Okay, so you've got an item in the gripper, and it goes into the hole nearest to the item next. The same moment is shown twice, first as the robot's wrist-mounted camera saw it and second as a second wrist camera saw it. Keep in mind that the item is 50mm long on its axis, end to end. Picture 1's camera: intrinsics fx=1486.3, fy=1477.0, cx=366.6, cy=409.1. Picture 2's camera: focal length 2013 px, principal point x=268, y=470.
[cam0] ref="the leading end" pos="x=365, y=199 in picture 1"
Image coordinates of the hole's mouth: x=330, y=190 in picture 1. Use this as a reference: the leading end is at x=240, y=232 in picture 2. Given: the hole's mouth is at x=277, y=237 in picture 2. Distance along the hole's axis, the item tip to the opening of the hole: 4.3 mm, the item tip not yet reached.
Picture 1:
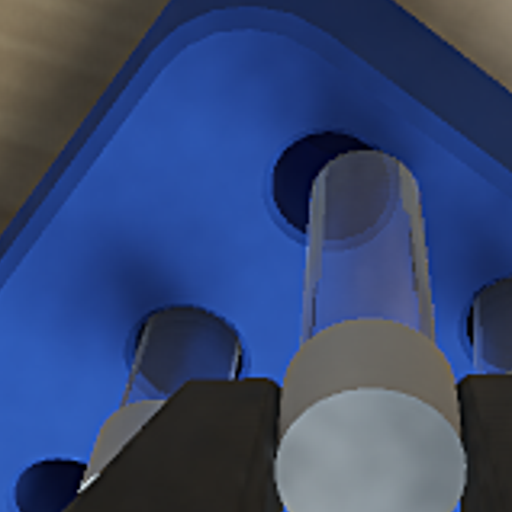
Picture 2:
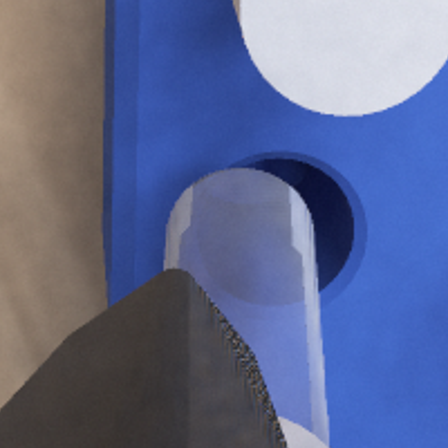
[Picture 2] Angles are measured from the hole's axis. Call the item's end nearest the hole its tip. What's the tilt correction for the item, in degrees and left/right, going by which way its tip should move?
5° left
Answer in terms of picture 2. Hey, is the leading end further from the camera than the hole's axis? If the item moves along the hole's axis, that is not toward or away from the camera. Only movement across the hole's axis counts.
no
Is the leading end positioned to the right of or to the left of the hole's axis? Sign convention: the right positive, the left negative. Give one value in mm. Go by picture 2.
-2.5
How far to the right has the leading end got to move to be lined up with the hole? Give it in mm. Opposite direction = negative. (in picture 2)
2.5
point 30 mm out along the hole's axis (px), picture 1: x=307, y=348
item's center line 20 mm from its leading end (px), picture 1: x=366, y=285
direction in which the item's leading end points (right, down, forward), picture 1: [-0.01, -0.48, 0.87]
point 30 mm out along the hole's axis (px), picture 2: x=328, y=426
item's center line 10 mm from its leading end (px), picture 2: x=239, y=290
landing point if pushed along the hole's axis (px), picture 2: x=235, y=210
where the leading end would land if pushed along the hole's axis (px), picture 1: x=367, y=179
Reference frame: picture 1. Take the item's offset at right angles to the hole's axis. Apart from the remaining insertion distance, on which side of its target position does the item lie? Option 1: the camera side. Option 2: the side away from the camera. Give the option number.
1
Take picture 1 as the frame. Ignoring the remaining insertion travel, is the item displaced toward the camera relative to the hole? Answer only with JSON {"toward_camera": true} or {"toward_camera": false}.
{"toward_camera": true}
